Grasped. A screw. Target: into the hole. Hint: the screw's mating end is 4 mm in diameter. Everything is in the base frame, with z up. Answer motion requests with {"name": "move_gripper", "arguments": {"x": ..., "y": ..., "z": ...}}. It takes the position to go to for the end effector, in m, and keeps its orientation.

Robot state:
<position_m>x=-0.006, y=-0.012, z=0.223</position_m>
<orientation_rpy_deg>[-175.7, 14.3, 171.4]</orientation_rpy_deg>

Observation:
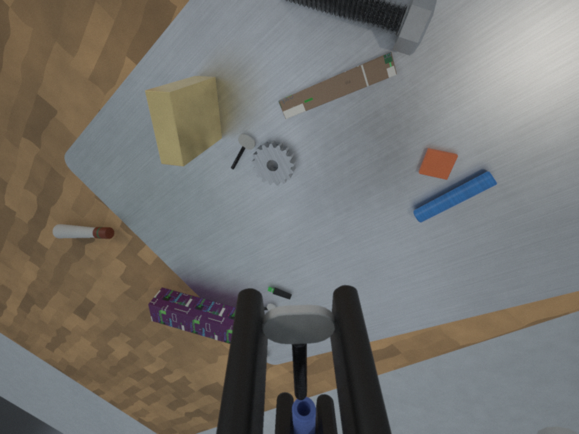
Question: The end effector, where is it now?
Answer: x=-0.006, y=-0.012, z=0.223
